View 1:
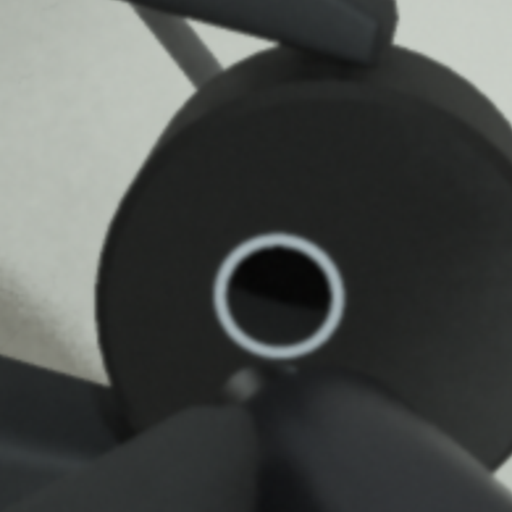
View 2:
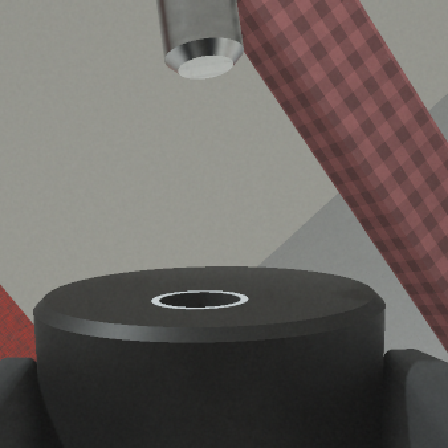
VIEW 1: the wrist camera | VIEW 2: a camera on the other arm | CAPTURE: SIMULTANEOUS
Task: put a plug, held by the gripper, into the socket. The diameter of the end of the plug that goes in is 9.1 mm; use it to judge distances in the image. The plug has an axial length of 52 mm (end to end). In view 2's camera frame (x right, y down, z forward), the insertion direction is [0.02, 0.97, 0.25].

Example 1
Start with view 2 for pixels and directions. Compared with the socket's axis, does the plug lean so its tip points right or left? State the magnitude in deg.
right, 7°
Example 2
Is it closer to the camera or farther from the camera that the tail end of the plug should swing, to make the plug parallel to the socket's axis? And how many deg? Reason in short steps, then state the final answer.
If it were straight, the plug would be seen about 93° from end-on
It's seen about 112° from end-on
Its tail end leans 112 - 93 = 19° farther from the camera, so its tip points closer to the camera
Final answer: closer, 19°
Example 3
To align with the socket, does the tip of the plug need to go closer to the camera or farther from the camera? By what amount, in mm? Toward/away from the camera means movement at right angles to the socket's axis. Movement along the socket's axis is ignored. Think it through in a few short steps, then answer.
View 2: tip at x=205, y=67, socket at x=199, y=299
View 1: tip at x=261, y=414, socket at x=279, y=296
Let g be the gap along the axis, d the offset away from view 2's camera, and s the offset to the right in view 2
s ≈ 1.2 mm
In view 2 it looks 26.2 mm out along the axis: 0.98 g + 0.19 d = 26.2
In view 1 it looks 0.7 mm across the axis (right is positive): 1.0 d - 0.02 s = 0.7
Solving: g = 26.6 mm, d = 0.7 mm
Final answer: closer, 0.7 mm
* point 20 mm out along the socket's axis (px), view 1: x=262, y=369
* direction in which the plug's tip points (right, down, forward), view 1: [-0.36, -0.29, 0.89]
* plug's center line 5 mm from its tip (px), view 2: x=199, y=25
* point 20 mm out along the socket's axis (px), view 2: x=196, y=127
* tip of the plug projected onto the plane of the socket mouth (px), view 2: x=210, y=298
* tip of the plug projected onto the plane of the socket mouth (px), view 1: x=283, y=311
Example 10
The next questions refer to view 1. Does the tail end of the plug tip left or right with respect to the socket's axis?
right
